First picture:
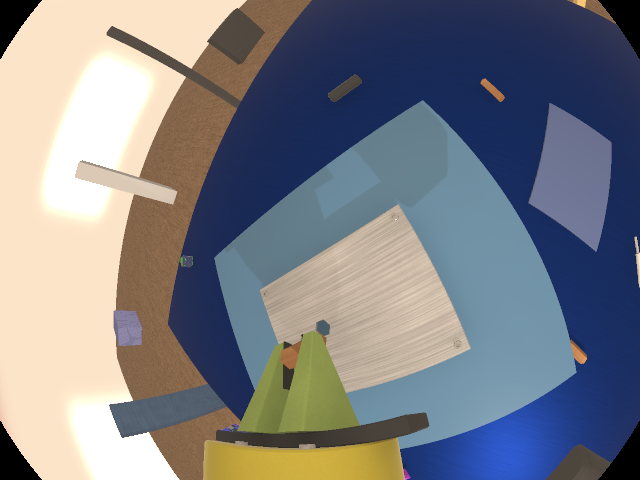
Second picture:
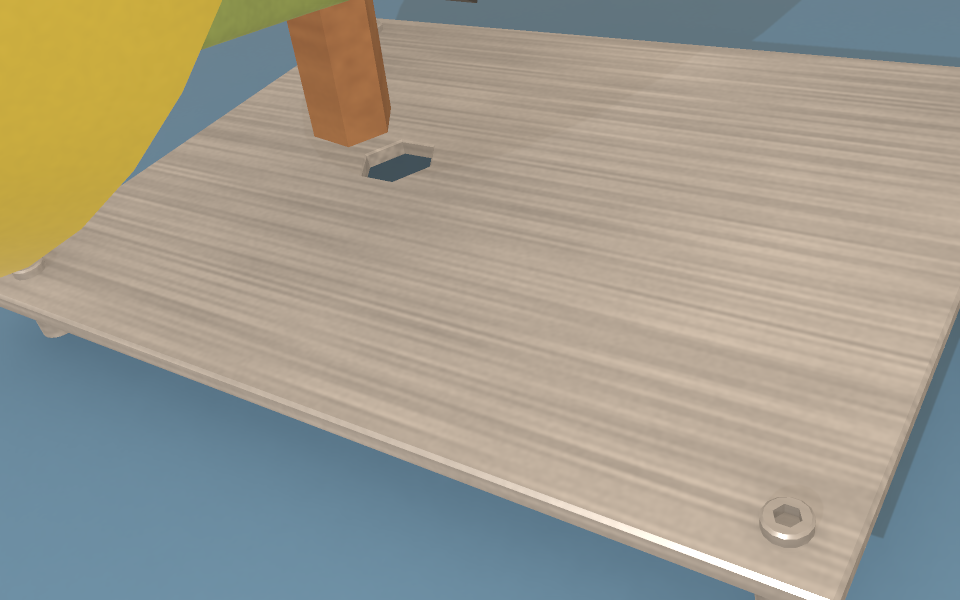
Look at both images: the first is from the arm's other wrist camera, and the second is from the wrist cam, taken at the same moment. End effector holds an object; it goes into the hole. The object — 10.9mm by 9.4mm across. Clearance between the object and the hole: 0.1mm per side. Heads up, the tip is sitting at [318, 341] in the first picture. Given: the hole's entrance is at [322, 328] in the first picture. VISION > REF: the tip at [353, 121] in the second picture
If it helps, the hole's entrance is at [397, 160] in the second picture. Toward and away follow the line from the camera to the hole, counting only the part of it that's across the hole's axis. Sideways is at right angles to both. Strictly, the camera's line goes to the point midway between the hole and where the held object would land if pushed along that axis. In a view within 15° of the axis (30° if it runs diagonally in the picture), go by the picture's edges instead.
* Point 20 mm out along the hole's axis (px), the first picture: [303, 335]
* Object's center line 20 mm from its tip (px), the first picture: [303, 350]
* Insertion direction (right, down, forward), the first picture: [0.51, 0.14, 0.85]
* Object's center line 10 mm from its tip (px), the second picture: [339, 53]
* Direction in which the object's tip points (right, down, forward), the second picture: [0.08, 0.70, 0.71]
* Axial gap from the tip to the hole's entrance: 9.3 mm
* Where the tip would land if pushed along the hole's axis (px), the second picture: [370, 183]
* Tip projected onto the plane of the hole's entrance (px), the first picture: [326, 337]
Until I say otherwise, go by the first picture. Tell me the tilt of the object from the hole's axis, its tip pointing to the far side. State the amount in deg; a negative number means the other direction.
9
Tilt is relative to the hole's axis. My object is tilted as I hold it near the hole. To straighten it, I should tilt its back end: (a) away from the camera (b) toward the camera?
a
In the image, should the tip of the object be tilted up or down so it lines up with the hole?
down
